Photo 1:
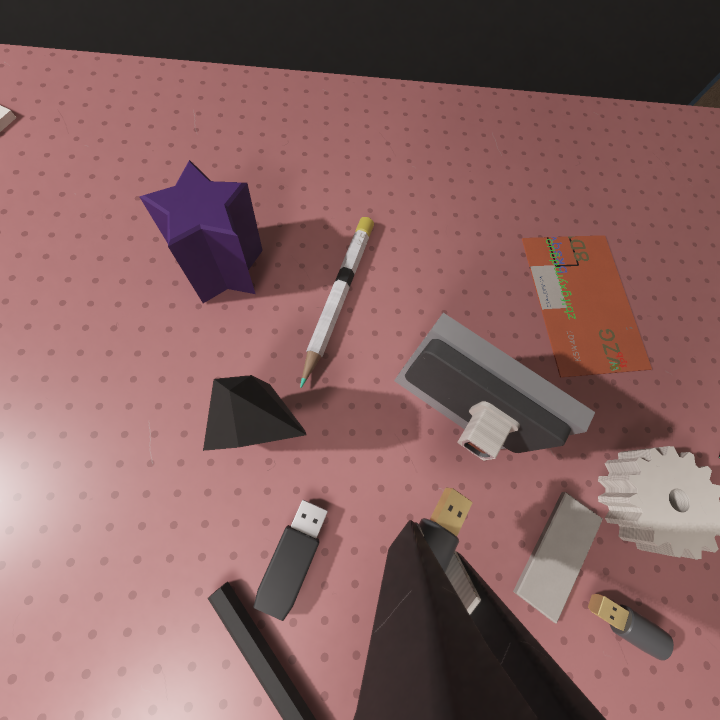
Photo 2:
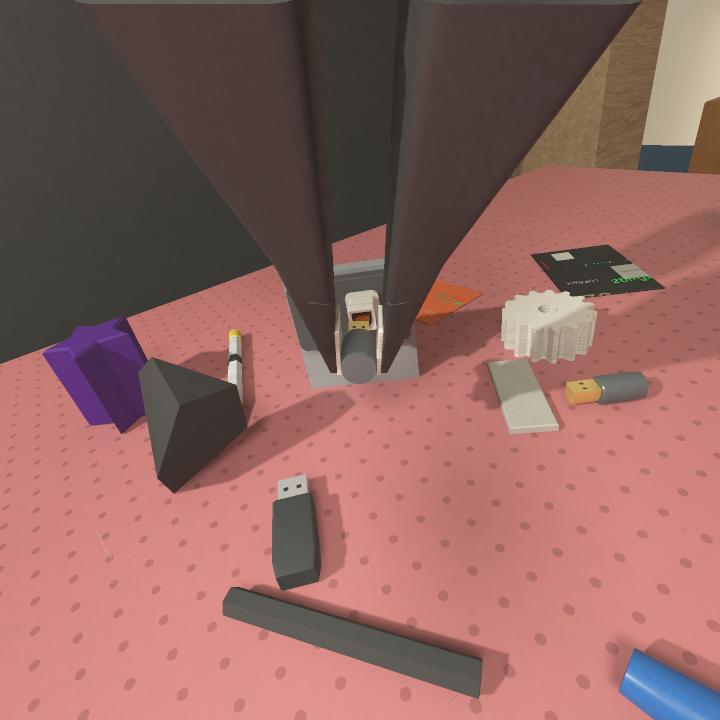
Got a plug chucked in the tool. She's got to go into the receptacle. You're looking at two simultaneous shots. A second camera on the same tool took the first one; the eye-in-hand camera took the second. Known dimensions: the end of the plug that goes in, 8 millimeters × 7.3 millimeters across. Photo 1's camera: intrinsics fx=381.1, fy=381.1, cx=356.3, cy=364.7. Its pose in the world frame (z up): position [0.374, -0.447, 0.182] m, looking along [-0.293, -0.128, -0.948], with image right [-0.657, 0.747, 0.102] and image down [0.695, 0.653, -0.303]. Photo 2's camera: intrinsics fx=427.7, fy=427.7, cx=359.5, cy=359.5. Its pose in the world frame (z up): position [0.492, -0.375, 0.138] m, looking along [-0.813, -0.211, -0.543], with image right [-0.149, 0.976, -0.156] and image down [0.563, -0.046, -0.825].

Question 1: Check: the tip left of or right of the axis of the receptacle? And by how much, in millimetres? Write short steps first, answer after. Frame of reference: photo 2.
Tip at x=358, y=328, receptacle at x=362, y=320
Gap along the axis ≈ 17.8 mm
Pushed straight in, it lands at x=360, y=308
Its miss has a component of 3.0 px left
Scale that way ≈ 2.29 px/mm
Offset = 3.0 / 2.29 = 1.3 mm
So: Left, 1.3 mm
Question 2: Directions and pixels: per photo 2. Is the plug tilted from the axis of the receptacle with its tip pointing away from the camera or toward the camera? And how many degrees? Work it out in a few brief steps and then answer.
If it were straight, the plug would be seen about 30° from end-on
It's seen about 26° from end-on
Its rear end leans 30 - 26 = 4° toward the camera, so its tip points away from the camera
So: Away, 4°
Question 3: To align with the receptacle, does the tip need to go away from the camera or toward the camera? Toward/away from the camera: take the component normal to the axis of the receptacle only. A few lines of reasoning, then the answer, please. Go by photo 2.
Photo 2: tip at x=358, y=328, receptacle at x=362, y=320
Photo 1: tip at x=457, y=494, receptacle at x=475, y=450
Let g be the gap along the axis, d the offset away from photo 2's camera, and s the offset to the right in photo 2
s ≈ -1.3 mm
In photo 2 it looks 3.4 mm out along the axis: 0.48 g + 0.88 d + 0.01 s = 3.4
In photo 1 it looks 15.4 mm out along the axis: 0.96 g + 0.25 d + 0.14 s = 15.4
Solving: g = 17.7 mm, d = -5.8 mm
So: Away
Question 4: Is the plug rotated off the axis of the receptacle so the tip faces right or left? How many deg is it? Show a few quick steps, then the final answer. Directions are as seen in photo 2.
Tip at x=358, y=328
30 mm back along its center line: x=358, y=368
If it were straight, that would be at x=355, y=372
The difference has a component of 2.7 px right
At about 2.94 px/mm, that's 2.7 / 2.94 = 0.9 mm
Its rear end leans asin(0.9 / 30) = 2° that way, so its tip points left
So: Left, 2°
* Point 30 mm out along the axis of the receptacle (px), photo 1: x=433, y=526
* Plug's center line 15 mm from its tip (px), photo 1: x=436, y=537
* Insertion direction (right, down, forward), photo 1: [0.56, -0.77, 0.31]
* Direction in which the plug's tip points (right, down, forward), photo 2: [0.00, -0.51, 0.86]
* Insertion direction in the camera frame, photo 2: [0.03, -0.55, 0.83]
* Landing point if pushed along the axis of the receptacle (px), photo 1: x=482, y=448
